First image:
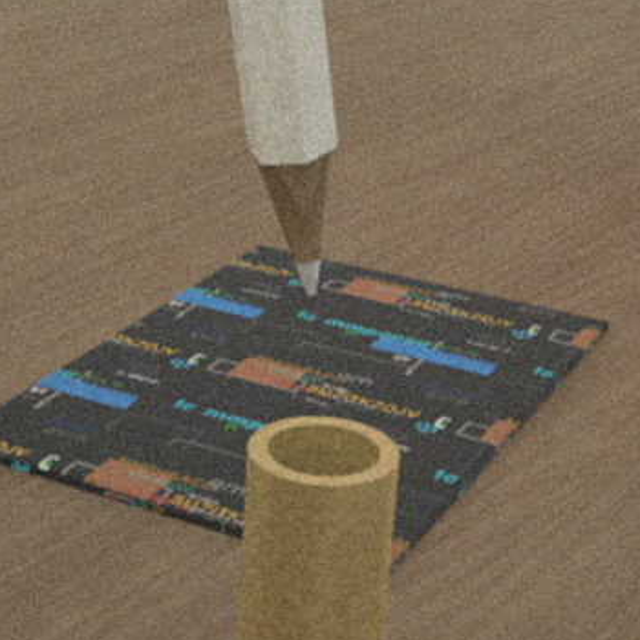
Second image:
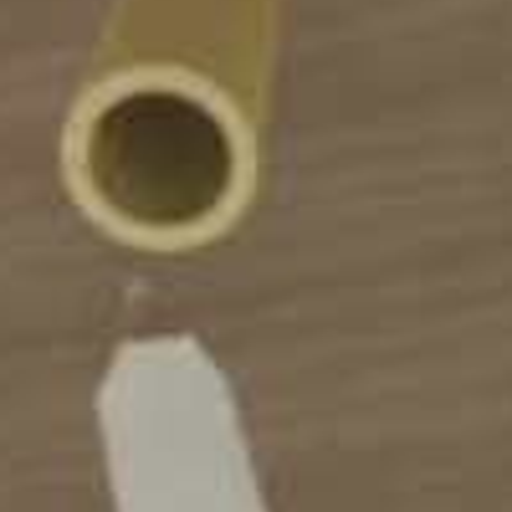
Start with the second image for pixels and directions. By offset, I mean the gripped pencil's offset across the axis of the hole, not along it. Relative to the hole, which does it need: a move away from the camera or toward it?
toward
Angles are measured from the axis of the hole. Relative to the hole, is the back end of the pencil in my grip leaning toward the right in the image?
Yes
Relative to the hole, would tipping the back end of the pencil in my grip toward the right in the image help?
No
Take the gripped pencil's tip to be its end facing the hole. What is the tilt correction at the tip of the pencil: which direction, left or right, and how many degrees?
Right, 12°
